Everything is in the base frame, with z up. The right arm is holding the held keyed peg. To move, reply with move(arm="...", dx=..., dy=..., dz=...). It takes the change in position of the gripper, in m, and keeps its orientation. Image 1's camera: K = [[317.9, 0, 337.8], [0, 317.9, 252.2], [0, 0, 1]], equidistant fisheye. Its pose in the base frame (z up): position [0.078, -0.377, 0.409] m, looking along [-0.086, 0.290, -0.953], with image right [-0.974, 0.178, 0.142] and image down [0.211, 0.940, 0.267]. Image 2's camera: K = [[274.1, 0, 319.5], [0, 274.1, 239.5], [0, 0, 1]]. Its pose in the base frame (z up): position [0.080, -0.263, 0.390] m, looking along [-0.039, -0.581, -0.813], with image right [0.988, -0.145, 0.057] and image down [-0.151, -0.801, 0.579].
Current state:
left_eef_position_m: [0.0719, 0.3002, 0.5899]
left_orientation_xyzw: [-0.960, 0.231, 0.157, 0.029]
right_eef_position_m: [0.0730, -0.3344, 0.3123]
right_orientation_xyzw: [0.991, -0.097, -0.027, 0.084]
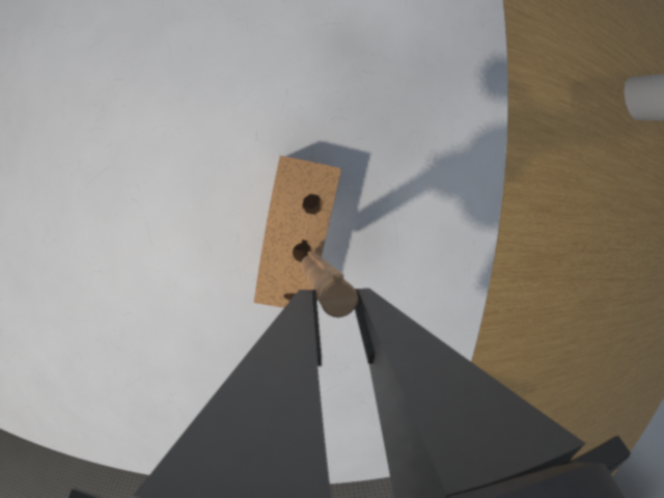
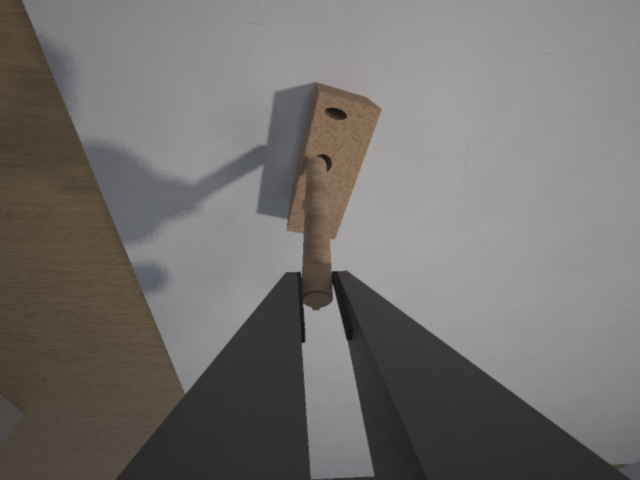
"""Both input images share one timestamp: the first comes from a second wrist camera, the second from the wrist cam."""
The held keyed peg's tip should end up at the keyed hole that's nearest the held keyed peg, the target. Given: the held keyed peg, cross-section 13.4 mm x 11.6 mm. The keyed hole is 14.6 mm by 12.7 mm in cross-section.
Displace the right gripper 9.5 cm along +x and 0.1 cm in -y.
move(arm="right", dx=0.0950, dy=-0.0010, dz=0.0000)
